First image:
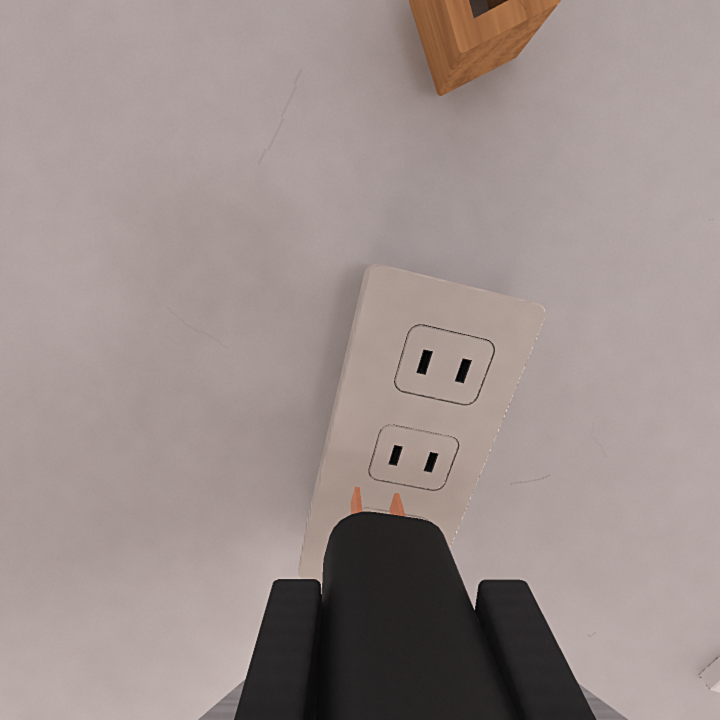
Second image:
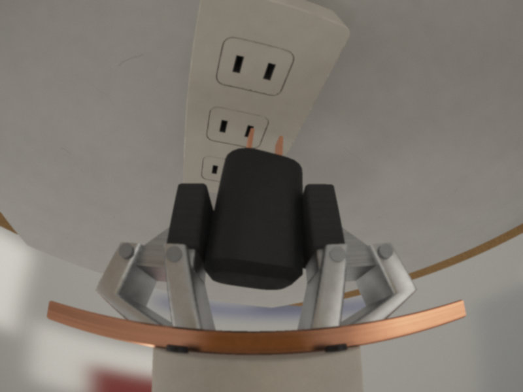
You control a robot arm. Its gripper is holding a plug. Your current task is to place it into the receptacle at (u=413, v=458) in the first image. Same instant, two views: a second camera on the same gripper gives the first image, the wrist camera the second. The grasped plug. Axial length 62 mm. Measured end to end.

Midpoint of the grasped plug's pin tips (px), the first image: (374, 497)
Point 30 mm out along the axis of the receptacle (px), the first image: (435, 531)
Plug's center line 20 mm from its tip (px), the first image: (384, 553)
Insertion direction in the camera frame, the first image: [-0.02, -0.29, 0.96]
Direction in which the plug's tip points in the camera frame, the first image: [-0.07, -0.28, 0.96]
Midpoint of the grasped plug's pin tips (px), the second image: (265, 136)
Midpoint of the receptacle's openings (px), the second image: (236, 129)
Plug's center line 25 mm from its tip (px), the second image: (260, 183)
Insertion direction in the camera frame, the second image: [0.01, -0.84, 0.55]
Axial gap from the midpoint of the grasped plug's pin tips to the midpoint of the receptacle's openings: 11 mm
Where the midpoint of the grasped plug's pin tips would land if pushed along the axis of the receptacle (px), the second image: (265, 120)
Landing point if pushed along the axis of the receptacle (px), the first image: (372, 474)
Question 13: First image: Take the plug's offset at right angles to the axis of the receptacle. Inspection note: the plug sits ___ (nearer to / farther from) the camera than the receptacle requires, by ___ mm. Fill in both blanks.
Farther from, 3 mm
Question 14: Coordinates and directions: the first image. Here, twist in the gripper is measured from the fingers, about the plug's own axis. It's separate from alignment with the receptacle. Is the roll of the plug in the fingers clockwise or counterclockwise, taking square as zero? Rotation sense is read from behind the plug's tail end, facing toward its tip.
Clockwise
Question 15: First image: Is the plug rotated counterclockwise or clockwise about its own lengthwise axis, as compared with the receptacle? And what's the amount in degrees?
0°
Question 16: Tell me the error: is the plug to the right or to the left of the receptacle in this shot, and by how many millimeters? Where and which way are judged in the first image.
To the left, 15 millimeters
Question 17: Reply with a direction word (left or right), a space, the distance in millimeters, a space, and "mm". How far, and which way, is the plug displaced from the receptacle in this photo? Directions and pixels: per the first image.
left 15 mm
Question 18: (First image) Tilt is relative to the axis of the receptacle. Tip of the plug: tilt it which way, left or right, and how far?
3° to the right
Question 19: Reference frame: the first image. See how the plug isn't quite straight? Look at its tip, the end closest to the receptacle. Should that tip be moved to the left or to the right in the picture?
Right
